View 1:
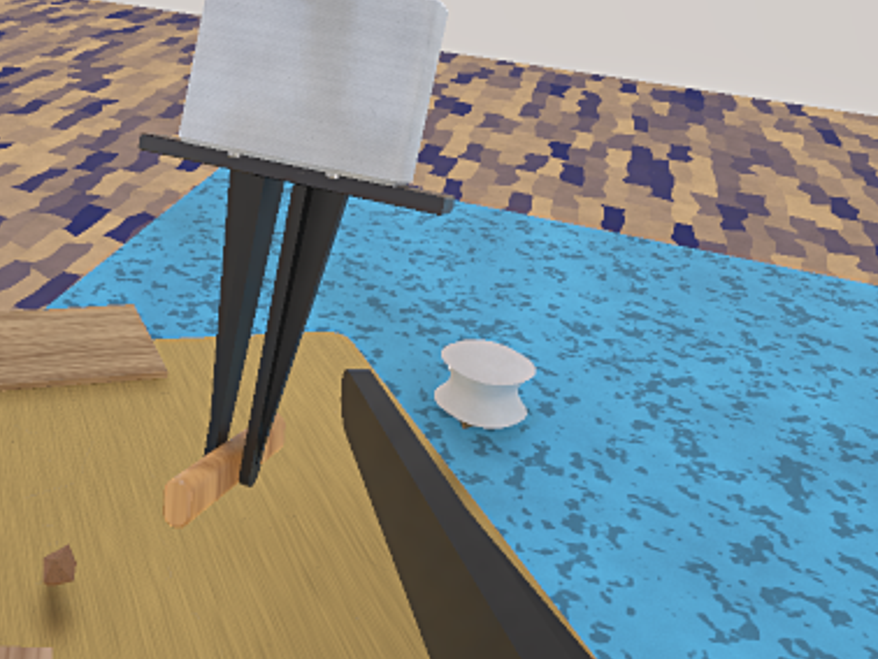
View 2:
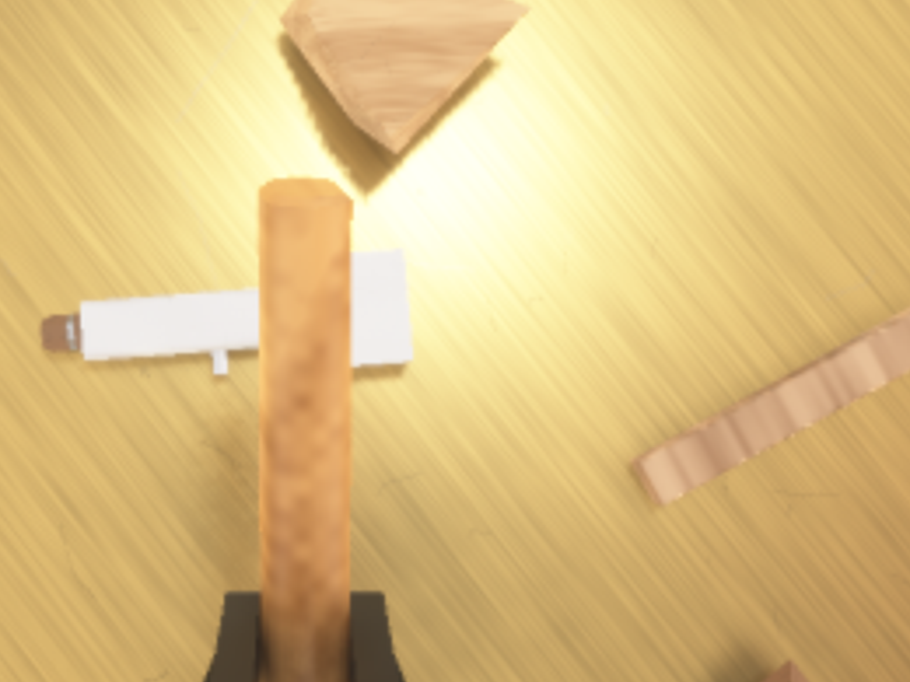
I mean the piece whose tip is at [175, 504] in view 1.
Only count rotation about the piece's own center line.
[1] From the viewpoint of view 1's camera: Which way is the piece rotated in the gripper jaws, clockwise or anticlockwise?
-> anticlockwise

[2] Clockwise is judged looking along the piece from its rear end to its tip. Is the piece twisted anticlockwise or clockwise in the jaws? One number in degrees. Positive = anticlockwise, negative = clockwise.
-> -8

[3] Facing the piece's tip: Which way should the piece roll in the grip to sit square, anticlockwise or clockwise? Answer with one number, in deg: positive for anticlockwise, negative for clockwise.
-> -8
